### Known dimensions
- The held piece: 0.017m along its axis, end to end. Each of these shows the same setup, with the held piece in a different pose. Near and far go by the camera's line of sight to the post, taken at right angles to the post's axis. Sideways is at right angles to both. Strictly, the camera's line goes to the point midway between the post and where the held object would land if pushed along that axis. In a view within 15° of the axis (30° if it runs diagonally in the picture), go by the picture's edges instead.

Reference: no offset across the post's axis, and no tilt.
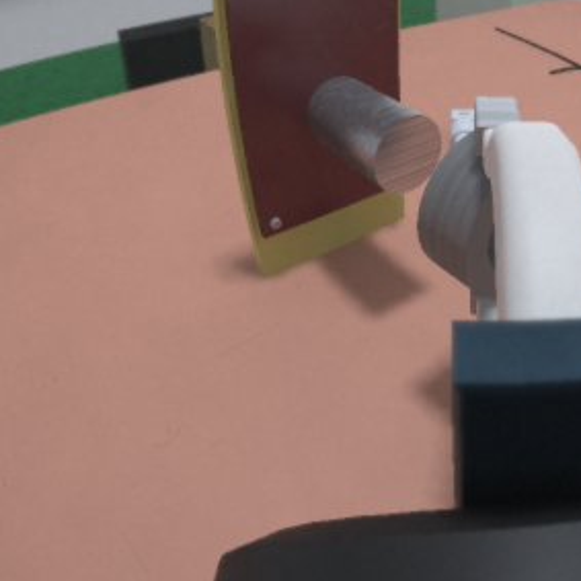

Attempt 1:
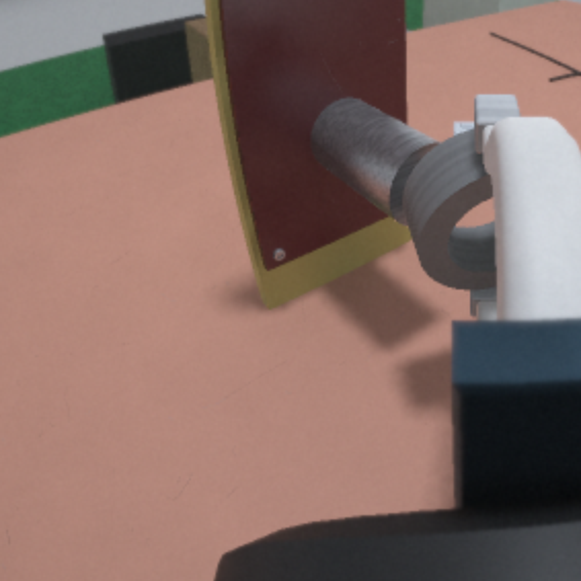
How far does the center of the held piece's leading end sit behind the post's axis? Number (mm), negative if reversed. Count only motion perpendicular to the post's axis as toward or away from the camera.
1.3

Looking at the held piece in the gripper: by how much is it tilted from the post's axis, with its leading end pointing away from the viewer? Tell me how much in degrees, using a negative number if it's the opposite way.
14
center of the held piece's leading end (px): (480, 190)
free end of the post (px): (425, 185)

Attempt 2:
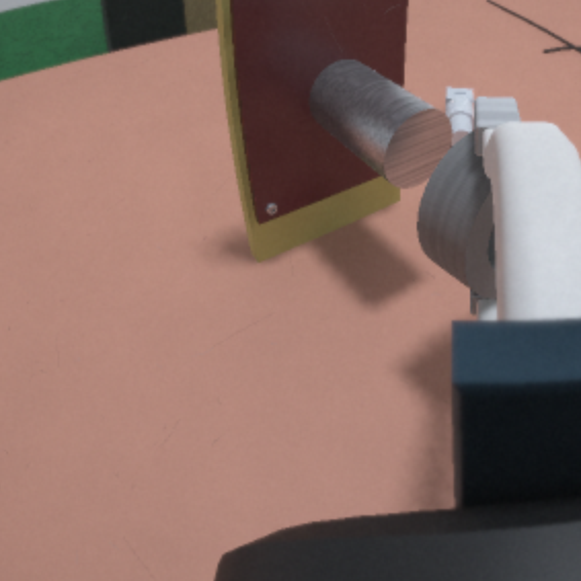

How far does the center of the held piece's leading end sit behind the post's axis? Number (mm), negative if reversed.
1.1

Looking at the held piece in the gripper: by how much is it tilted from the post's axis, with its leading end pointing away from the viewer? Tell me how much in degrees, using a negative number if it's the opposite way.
5
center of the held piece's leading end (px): (478, 197)
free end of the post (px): (419, 149)

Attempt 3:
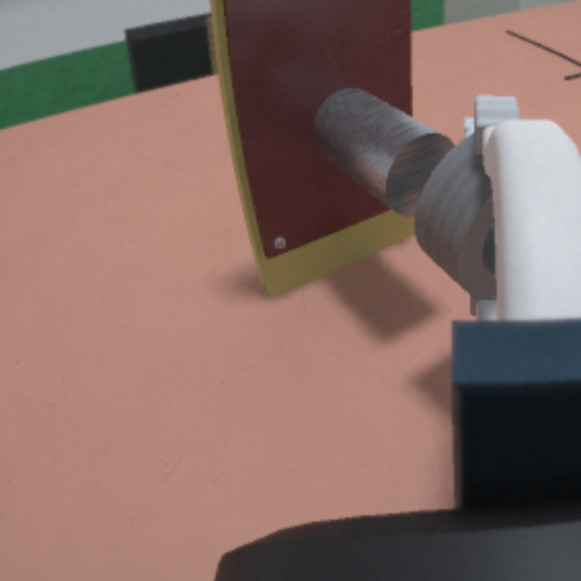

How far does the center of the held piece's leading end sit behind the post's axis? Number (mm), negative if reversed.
3.6
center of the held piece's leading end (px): (478, 194)
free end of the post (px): (423, 176)

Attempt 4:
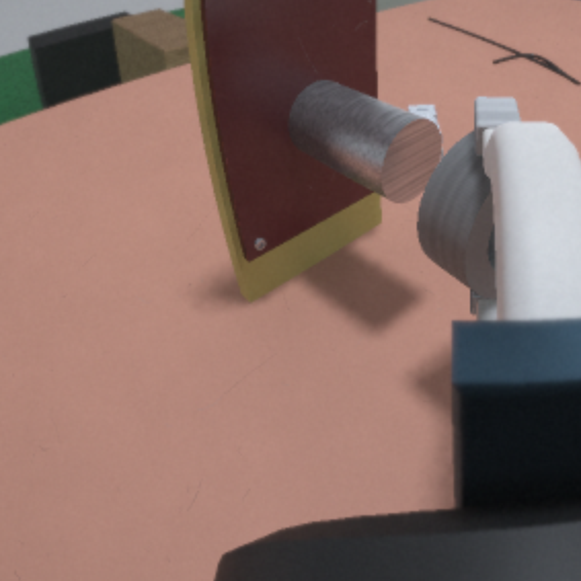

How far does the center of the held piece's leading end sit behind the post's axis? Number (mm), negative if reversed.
1.3

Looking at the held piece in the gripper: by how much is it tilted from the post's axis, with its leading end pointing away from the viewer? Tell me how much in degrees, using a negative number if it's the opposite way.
9
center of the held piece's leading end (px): (478, 197)
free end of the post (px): (413, 161)

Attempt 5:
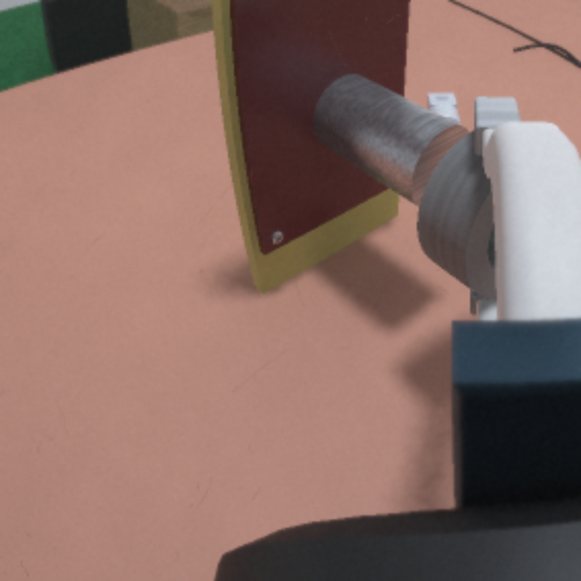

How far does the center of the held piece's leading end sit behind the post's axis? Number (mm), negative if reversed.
-0.5

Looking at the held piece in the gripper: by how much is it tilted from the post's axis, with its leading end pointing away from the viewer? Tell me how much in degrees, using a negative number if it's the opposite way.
10
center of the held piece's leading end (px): (478, 197)
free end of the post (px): (443, 167)

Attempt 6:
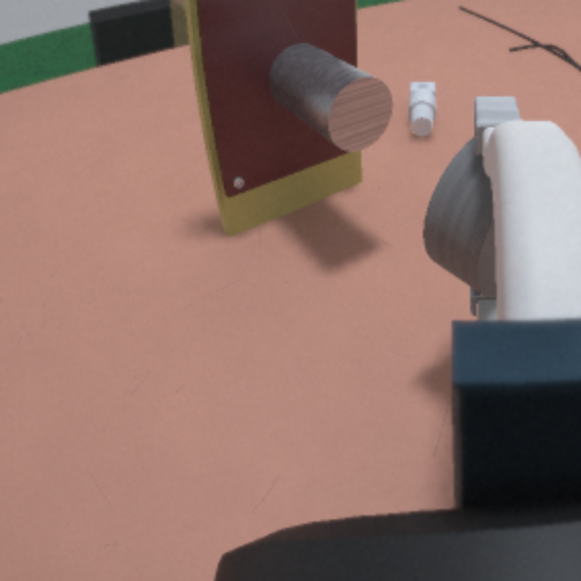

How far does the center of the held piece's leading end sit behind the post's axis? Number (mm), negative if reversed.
2.5

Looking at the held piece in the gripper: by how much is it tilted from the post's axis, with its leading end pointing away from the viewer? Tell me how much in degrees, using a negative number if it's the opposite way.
-4
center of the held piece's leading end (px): (479, 196)
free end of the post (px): (361, 114)

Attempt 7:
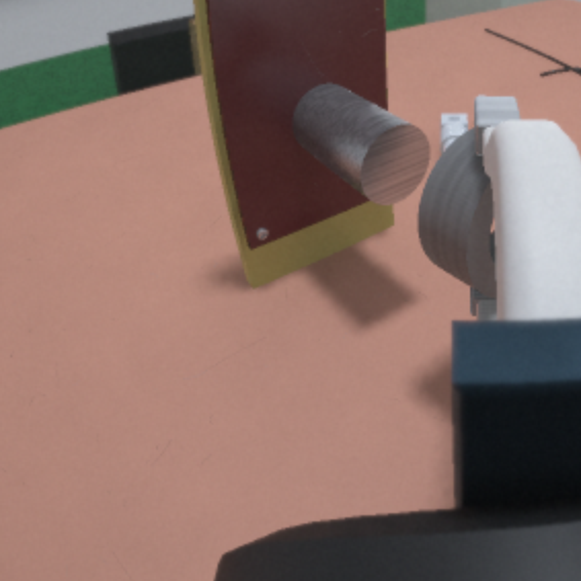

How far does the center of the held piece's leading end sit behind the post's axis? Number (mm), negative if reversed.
3.8

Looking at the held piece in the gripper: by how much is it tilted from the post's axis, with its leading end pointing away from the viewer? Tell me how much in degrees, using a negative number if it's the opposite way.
4
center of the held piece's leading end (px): (478, 199)
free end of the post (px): (396, 165)
